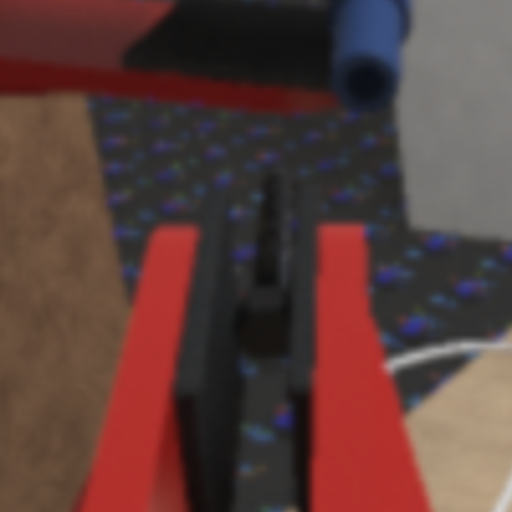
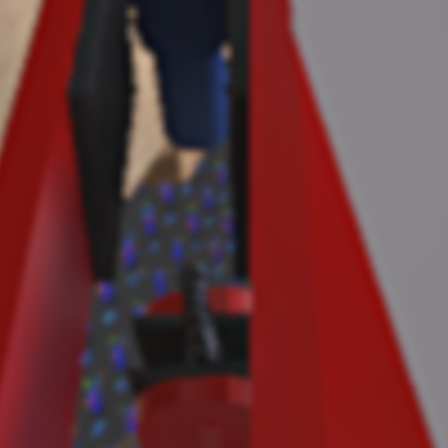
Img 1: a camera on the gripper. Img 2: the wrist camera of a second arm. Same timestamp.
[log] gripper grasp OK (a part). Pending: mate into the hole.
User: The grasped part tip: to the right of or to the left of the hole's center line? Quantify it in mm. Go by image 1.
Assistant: 9.1 mm left

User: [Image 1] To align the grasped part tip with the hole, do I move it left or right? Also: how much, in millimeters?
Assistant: 9.1 mm right

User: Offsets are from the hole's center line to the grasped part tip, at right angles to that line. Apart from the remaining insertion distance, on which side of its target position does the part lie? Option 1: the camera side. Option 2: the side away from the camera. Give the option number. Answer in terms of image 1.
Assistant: 2

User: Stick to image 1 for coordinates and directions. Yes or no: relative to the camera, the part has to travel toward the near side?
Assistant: Yes

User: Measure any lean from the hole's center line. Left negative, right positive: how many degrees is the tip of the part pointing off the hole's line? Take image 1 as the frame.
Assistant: -2°

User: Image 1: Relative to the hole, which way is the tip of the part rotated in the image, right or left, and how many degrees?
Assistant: Left, 2 degrees

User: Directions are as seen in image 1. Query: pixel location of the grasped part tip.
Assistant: (279, 184)

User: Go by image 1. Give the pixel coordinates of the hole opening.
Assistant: (365, 84)

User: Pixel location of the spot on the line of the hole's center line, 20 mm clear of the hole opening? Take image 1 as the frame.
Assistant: (360, 159)

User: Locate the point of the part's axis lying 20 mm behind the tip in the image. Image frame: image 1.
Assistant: (272, 277)

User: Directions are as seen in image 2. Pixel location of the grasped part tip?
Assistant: (190, 275)

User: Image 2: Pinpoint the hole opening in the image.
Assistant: (195, 127)

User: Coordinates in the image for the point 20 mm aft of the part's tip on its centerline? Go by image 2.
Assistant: (201, 335)

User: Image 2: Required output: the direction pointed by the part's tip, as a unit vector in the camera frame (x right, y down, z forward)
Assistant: [0.00, -0.59, -0.81]

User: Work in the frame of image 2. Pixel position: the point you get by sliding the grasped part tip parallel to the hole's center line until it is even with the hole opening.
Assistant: (179, 186)

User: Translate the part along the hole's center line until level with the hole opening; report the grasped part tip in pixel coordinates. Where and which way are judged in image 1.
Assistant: (292, 97)

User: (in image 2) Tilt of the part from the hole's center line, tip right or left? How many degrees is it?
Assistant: 1° left
